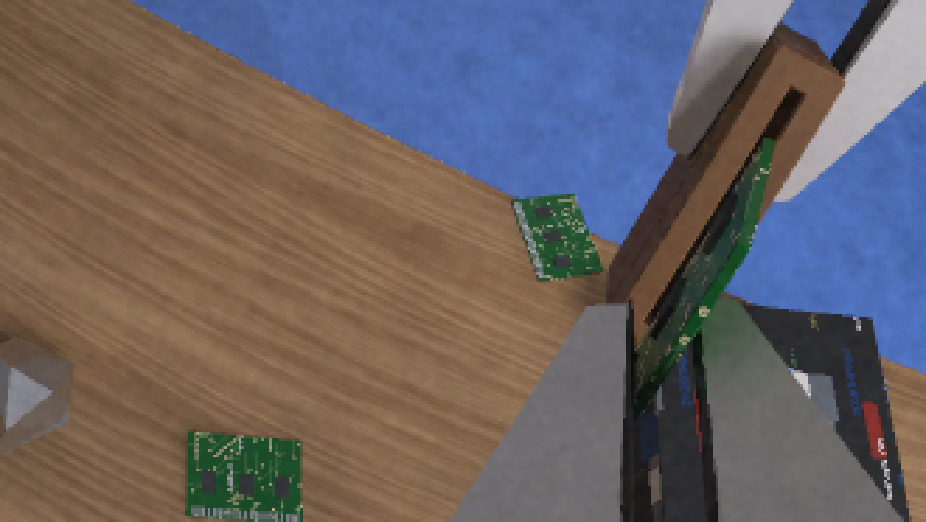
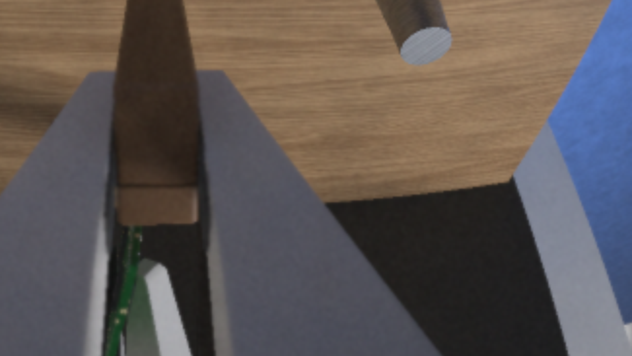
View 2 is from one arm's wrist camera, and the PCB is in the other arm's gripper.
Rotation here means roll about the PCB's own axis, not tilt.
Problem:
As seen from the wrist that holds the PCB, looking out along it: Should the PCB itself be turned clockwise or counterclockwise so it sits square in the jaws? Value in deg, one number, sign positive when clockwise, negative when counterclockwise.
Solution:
-30
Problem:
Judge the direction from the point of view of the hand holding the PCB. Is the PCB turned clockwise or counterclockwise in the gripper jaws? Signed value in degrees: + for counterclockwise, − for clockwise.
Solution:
-30
